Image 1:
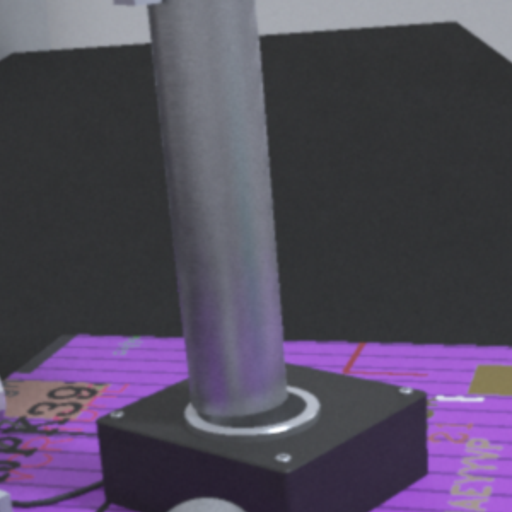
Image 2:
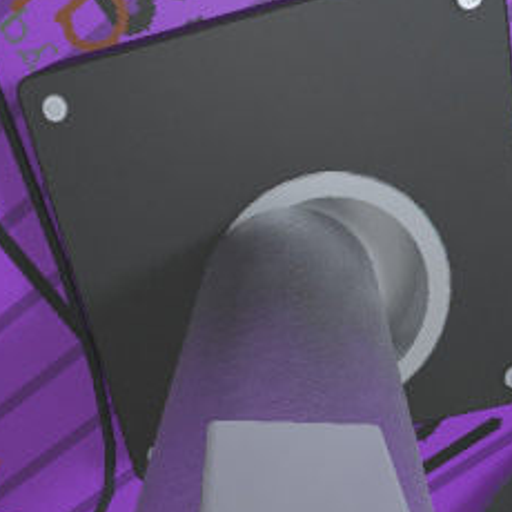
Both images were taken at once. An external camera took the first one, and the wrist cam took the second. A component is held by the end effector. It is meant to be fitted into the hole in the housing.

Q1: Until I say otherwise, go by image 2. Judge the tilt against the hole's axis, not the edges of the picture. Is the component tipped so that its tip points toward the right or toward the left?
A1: Its tip points toward the right.
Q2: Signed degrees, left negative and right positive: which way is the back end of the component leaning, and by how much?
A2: -2°
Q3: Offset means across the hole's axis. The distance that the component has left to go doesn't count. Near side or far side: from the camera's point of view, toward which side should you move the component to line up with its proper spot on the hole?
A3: Far side
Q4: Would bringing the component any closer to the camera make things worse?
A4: Yes
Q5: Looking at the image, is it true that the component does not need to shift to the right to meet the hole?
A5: No
